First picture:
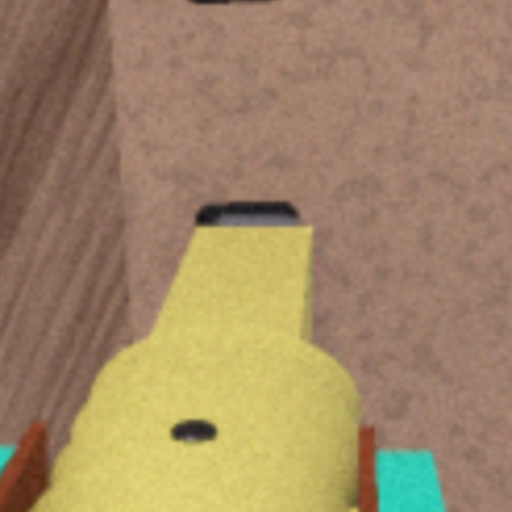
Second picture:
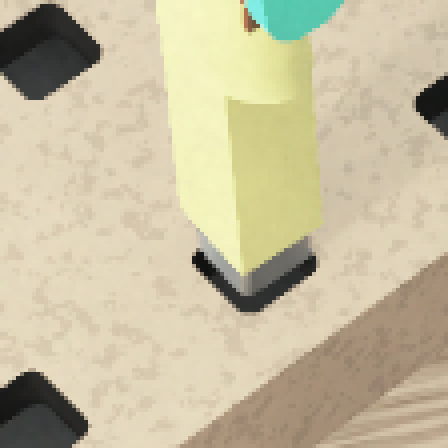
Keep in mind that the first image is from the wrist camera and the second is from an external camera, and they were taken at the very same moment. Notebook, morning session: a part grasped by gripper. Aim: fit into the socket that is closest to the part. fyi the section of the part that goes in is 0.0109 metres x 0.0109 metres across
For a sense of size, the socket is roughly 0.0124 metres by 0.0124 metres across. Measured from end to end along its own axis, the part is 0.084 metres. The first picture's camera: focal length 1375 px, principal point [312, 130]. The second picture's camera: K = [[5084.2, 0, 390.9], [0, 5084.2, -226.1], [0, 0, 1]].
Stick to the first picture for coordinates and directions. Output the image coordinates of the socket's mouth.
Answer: [248, 252]
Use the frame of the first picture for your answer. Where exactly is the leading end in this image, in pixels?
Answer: [259, 260]
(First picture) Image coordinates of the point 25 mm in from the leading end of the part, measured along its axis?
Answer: [242, 328]
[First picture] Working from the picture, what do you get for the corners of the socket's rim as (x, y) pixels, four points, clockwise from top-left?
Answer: [194, 203], [297, 199], [302, 300], [200, 304]
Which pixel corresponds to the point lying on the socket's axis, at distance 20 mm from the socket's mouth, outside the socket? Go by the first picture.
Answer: [237, 303]
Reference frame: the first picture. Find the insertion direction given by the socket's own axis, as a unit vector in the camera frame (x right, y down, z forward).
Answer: [0.02, -0.18, 0.98]
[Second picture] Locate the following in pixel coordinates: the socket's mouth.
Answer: [255, 261]
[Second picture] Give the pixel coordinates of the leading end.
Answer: [254, 250]
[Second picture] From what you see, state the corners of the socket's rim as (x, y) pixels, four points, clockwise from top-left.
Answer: [185, 258], [262, 203], [325, 264], [247, 320]
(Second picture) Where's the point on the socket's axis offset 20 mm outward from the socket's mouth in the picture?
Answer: [244, 168]
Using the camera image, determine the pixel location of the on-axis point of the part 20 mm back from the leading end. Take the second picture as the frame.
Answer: [246, 158]
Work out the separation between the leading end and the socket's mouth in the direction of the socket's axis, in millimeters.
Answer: 0 mm
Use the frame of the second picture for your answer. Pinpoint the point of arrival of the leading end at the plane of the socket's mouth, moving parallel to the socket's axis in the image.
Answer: [254, 251]
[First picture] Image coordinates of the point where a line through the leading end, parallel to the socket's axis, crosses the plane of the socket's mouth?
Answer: [259, 259]
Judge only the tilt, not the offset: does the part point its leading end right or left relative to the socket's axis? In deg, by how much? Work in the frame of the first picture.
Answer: Right, 1 degree
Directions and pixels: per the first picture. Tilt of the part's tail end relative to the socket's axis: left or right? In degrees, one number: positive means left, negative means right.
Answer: 1
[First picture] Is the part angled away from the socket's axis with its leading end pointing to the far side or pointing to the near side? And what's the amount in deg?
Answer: 0 degrees
